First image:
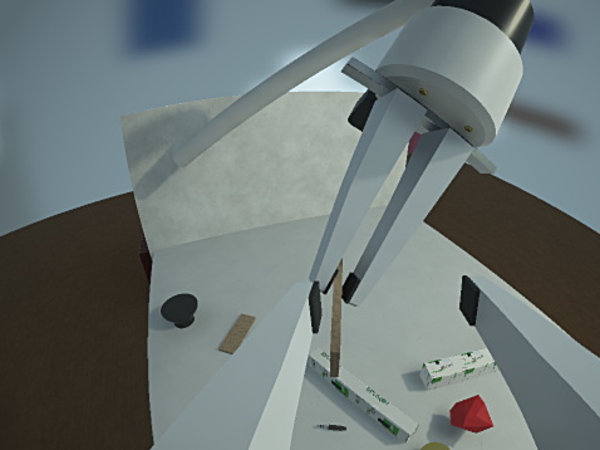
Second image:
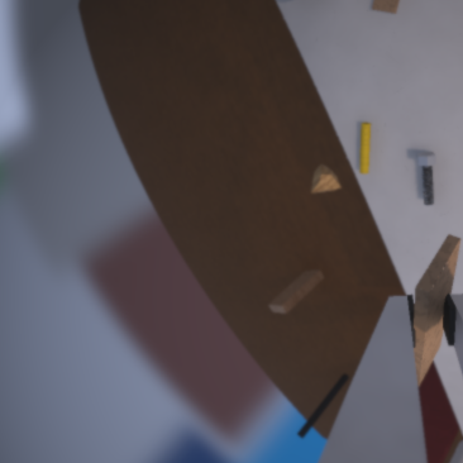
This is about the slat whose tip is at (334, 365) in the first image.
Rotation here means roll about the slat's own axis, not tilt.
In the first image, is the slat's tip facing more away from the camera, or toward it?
Toward
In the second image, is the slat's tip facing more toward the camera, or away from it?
Away
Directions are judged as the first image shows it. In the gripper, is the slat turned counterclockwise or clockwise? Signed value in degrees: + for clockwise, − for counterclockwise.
-30
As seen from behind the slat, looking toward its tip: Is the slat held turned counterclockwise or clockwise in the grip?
Clockwise
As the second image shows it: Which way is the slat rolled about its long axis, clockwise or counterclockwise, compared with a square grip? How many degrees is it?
Clockwise, 30 degrees
